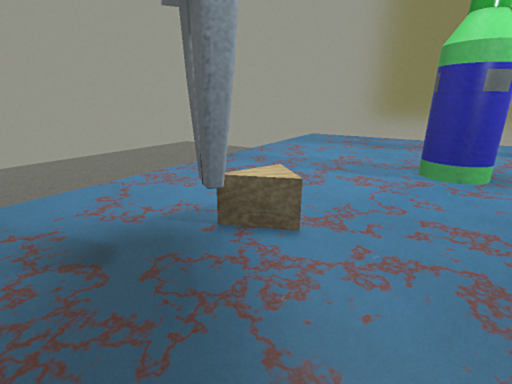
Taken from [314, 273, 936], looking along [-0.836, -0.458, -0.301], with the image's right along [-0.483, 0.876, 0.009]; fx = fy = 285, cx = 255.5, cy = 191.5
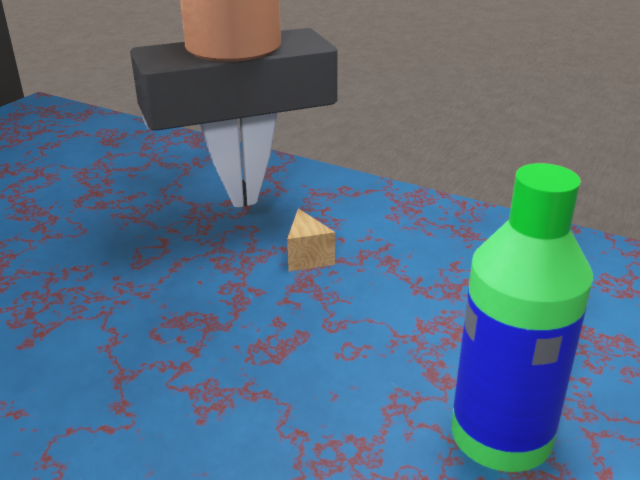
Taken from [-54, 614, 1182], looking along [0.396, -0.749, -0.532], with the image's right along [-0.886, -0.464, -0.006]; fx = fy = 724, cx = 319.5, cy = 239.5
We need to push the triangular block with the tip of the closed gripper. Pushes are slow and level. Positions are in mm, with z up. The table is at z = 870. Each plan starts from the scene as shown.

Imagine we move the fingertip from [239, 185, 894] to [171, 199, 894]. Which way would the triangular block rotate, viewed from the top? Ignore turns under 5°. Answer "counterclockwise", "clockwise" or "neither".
clockwise

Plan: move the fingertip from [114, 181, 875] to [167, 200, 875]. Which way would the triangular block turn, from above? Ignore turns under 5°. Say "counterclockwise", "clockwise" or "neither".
clockwise

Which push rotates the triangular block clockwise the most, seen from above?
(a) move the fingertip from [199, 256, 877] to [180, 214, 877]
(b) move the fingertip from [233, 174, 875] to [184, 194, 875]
(b)

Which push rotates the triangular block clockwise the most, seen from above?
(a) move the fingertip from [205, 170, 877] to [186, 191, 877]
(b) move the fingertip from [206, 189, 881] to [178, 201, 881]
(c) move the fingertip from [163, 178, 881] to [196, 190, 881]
(b)

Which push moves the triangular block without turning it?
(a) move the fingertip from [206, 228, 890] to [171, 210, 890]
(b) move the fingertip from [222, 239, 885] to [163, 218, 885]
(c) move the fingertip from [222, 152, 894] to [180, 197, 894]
(c)
